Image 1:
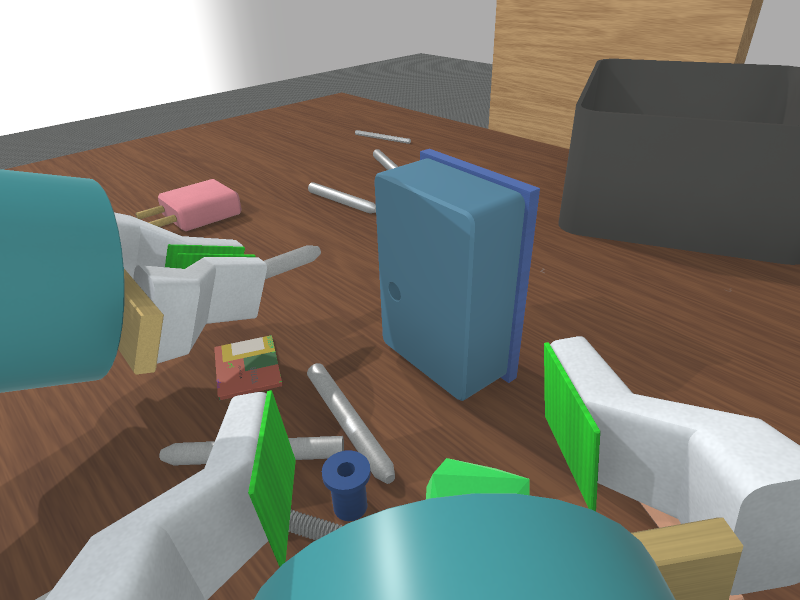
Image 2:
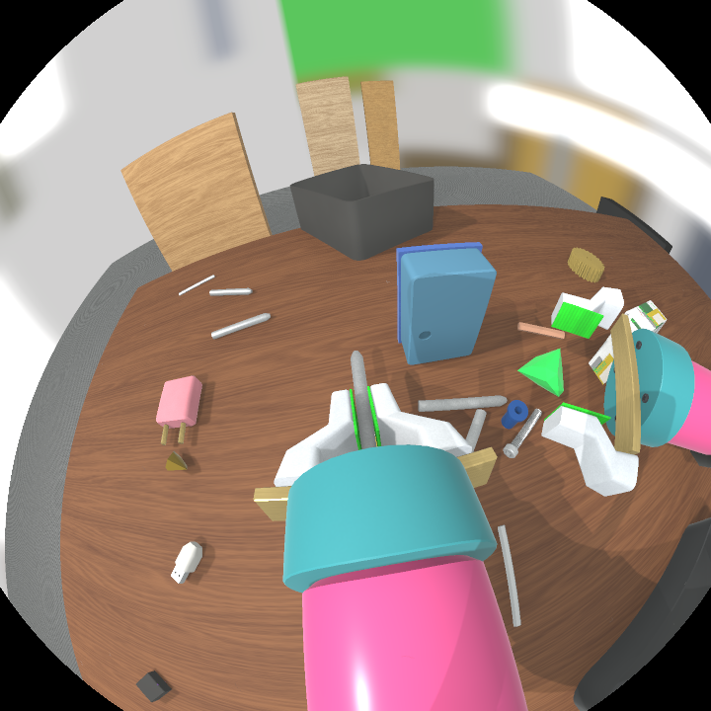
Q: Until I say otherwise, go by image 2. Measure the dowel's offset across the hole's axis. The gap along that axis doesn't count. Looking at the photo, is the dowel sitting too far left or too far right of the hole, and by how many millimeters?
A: Too far left, 42.3 mm
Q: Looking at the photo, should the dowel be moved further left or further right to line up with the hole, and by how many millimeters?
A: Further right, 42.3 mm
